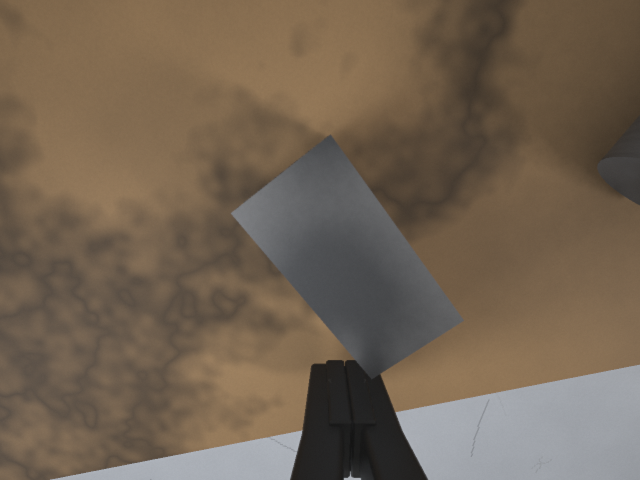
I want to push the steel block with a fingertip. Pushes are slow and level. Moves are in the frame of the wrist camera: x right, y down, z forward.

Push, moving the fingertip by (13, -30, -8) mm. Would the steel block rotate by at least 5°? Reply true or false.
true

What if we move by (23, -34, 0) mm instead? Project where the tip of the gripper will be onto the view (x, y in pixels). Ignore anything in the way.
(411, 283)
